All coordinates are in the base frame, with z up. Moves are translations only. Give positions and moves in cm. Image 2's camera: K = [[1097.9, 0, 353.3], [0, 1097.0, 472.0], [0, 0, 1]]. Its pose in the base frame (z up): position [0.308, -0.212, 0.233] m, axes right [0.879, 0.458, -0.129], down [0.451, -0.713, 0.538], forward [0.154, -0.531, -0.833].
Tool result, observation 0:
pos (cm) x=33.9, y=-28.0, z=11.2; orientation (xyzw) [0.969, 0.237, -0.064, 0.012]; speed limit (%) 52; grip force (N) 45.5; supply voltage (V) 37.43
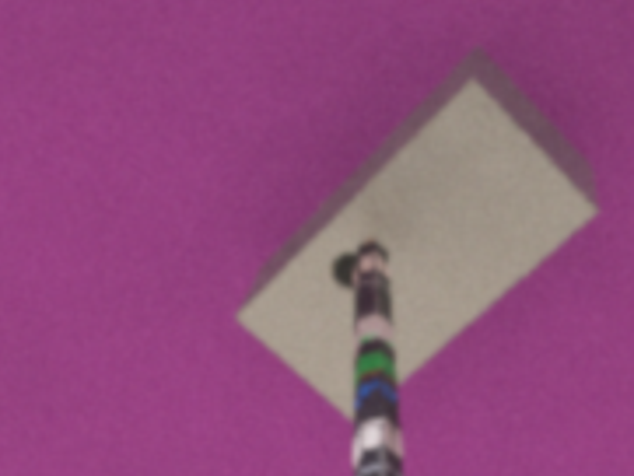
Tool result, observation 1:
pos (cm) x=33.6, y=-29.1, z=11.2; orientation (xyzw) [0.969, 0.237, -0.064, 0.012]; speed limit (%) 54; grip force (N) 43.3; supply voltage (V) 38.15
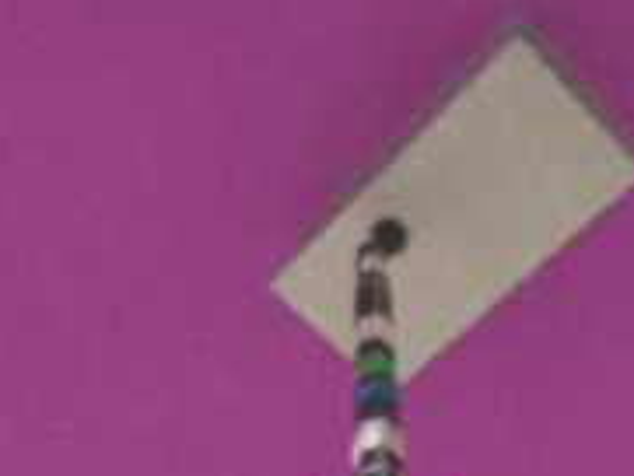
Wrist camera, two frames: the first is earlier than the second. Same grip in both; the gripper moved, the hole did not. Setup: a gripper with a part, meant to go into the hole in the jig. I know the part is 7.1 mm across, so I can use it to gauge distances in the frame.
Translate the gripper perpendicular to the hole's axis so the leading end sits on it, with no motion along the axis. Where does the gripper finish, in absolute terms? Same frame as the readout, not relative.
x=33.9, y=-29.0, z=11.2
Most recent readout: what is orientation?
[0.969, 0.237, -0.064, 0.012]
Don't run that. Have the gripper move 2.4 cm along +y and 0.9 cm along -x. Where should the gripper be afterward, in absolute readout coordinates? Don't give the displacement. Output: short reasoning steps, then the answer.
Now at x=33.6, y=-29.1, z=11.2
Move by x=-0.9, y=2.4, z=0.0
x: 33.6 - 0.9 = 32.7
y: -29.1 + 2.4 = -26.7
z: 11.2 + 0.0 = 11.2
Final answer: x=32.7, y=-26.7, z=11.2
